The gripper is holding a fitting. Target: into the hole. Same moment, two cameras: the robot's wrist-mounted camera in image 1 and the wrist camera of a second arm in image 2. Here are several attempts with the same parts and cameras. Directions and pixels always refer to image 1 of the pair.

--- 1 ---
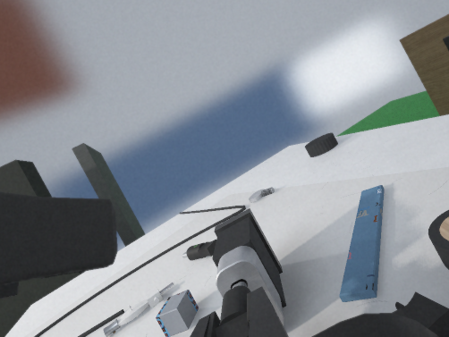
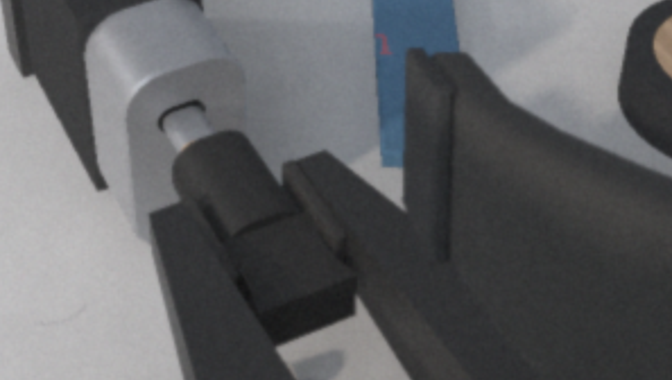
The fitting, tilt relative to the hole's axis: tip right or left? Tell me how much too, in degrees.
Right, 0.2°
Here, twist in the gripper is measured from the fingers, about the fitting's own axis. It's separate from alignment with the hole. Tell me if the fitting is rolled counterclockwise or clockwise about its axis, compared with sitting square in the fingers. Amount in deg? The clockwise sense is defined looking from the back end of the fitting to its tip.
0.0°
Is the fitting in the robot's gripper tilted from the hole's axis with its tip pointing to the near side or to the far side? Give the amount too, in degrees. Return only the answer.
Near side, 0.1°
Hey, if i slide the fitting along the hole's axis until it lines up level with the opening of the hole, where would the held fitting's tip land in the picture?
x=239, y=286

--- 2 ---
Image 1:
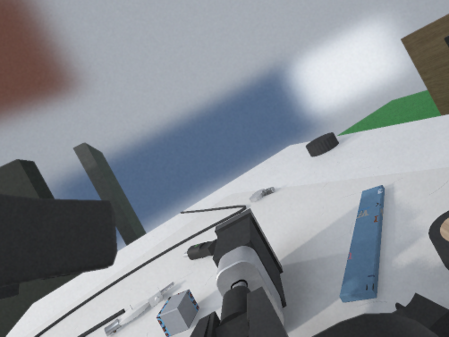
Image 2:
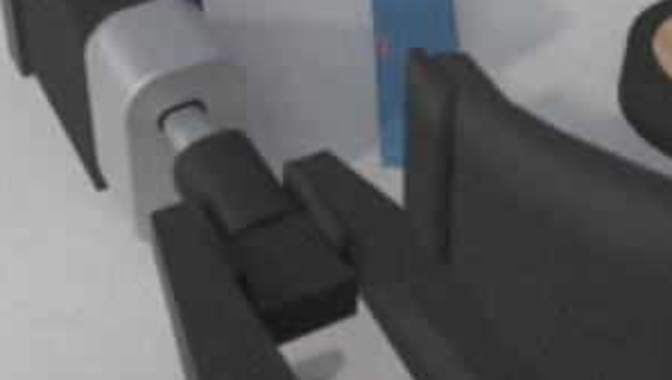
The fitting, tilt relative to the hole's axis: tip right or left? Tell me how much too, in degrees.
0.0°
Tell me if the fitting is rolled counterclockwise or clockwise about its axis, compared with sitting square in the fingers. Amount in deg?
0.0°
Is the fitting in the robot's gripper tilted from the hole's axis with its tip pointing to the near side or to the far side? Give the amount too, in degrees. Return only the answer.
0.0°
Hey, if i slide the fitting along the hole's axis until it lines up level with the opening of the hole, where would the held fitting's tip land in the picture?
x=239, y=286

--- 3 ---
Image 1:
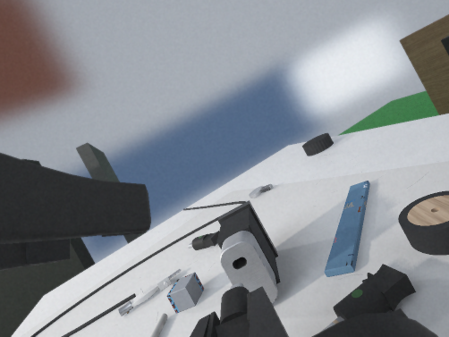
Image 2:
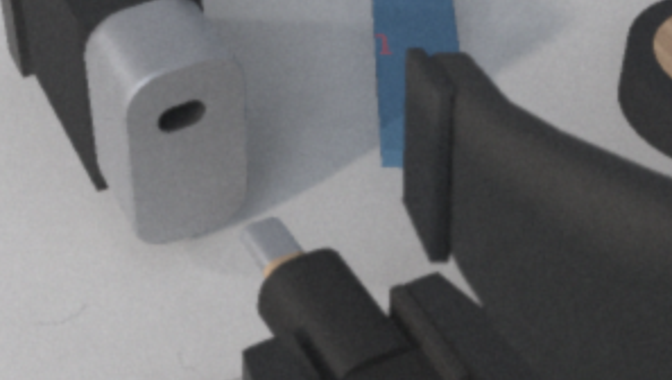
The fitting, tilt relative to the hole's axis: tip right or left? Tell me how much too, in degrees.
Left, 2.3°
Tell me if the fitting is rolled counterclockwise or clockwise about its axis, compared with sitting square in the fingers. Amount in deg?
Clockwise, 6.3°
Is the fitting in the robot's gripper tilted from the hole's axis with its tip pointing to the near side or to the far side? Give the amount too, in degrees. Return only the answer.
Far side, 1.0°
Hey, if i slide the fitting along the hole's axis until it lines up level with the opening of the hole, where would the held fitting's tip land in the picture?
x=238, y=260

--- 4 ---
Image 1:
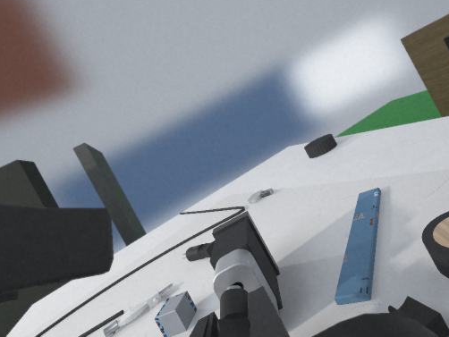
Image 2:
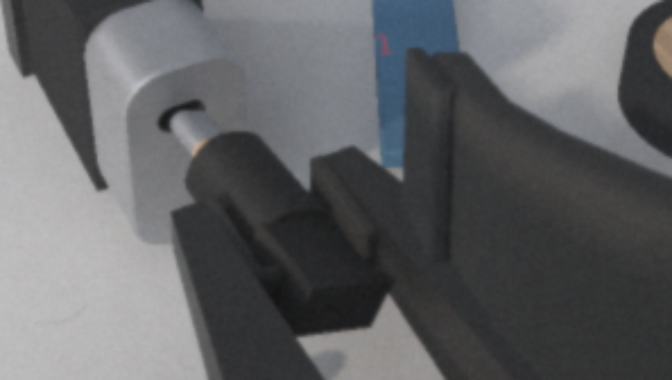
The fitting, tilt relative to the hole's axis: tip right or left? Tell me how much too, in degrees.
Left, 4.3°
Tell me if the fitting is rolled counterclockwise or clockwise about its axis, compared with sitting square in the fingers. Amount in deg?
Clockwise, 26.4°
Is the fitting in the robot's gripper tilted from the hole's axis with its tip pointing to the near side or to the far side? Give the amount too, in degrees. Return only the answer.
Far side, 2.7°
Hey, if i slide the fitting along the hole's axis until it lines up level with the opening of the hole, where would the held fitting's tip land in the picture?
x=234, y=286

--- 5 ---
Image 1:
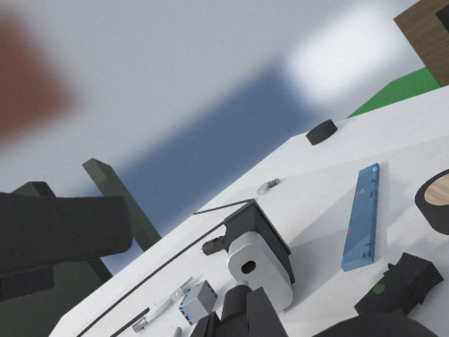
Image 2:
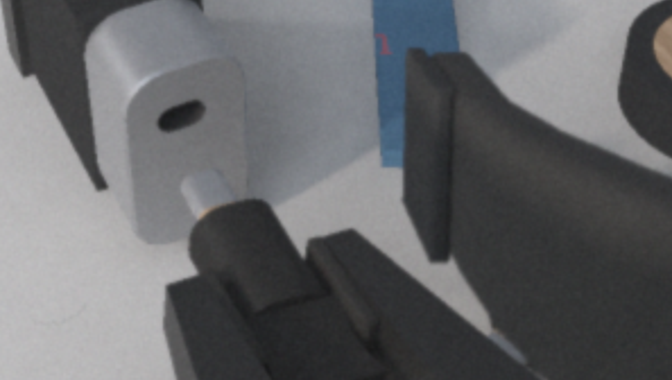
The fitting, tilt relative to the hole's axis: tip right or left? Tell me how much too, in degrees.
Right, 1.5°
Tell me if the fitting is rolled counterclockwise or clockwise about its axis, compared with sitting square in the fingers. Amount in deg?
0.0°
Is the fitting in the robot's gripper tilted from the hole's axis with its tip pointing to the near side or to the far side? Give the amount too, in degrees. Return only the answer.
Near side, 1.3°
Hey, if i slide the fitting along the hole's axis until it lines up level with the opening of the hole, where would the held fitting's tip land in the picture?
x=242, y=269
